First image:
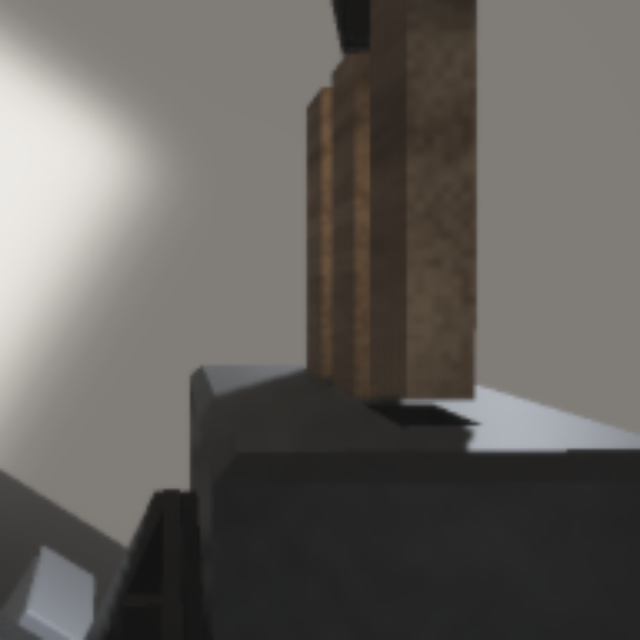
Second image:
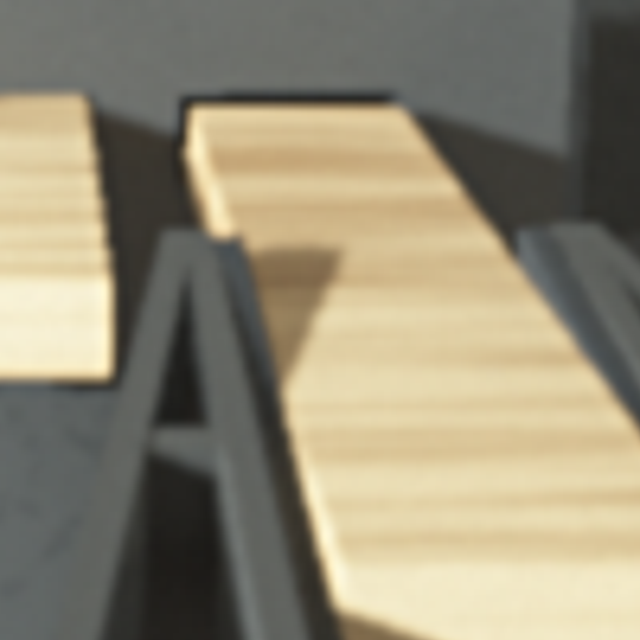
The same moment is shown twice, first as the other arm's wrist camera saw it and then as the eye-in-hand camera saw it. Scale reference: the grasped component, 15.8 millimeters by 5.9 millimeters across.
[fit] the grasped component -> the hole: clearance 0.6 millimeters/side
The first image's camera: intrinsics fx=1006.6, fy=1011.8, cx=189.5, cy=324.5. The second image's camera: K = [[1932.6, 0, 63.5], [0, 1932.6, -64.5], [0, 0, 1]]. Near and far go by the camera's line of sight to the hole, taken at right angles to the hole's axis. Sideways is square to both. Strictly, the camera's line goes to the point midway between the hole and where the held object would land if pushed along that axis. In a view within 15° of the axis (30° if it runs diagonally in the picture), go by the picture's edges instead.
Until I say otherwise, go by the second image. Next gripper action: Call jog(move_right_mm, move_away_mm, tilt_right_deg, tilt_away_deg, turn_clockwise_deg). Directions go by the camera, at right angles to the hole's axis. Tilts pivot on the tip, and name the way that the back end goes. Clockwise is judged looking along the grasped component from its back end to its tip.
jog(0.0, 0.0, 0, 0, 0)

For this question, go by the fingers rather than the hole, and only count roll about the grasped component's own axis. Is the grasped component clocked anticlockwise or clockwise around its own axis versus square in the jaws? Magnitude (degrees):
0.0°
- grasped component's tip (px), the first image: (417, 390)
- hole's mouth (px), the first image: (417, 413)
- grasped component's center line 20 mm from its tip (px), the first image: (418, 171)
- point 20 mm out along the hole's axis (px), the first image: (418, 195)
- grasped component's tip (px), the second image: (294, 146)
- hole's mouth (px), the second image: (290, 138)
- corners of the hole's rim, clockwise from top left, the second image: (180, 94), (401, 92), (399, 181), (179, 184)
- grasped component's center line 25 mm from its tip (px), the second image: (350, 258)
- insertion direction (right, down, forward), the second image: [-0.02, -0.18, 0.98]
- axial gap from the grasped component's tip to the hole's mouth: 2.1 mm
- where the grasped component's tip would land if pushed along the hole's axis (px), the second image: (290, 138)
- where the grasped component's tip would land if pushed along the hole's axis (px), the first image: (417, 413)

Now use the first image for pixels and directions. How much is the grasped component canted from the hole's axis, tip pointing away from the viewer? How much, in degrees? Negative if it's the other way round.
0.0
